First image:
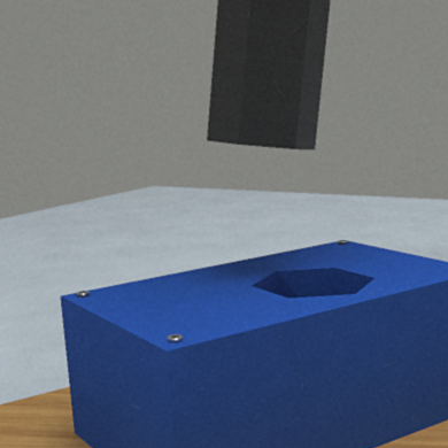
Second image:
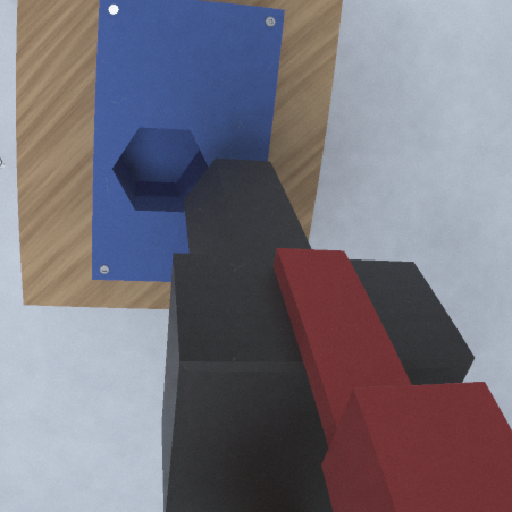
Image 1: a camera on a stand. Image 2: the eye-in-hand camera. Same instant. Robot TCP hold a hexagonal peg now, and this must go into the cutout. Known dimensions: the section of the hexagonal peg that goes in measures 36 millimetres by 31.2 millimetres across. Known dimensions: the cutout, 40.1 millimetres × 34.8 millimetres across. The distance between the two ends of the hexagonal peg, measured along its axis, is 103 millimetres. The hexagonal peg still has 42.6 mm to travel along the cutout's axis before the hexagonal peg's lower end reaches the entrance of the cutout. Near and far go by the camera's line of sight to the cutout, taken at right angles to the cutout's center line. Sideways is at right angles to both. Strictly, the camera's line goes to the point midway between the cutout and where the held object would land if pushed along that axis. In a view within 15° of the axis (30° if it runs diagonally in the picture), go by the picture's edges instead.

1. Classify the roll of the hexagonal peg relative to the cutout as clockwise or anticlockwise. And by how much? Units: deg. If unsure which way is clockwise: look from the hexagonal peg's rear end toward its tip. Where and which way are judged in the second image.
Anticlockwise, 1 deg

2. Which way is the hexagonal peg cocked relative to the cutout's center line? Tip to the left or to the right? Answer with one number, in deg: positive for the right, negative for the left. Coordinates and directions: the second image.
5

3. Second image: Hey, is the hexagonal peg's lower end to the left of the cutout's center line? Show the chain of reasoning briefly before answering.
Tip at x=237, y=202, cutout at x=162, y=170
Gap along the axis ≈ 42.6 mm
Pushed straight in, it lands at x=218, y=169
Its miss has a component of 54.0 px to the right
Scale that way ≈ 2.48 px/mm
Offset = 54.0 / 2.48 = 21.8 mm
Answer: No

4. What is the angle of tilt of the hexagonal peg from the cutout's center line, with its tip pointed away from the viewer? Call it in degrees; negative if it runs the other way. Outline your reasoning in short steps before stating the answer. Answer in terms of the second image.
Tip at x=237, y=202
50 mm back along its center line: x=263, y=292
If it were straight, that would be at x=272, y=267
The difference has a component of 20.8 px away from the viewer
At about 3.42 px/mm, that's 20.8 / 3.42 = 6.1 mm
Its rear end leans asin(6.1 / 50) = 7° that way, so its tip points toward the viewer
Answer: -7
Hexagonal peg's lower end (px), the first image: x=261, y=145
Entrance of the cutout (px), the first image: x=313, y=281
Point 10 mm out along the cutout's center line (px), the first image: x=312, y=251
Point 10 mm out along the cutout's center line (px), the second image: x=163, y=177
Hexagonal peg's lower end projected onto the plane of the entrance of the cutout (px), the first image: x=266, y=270
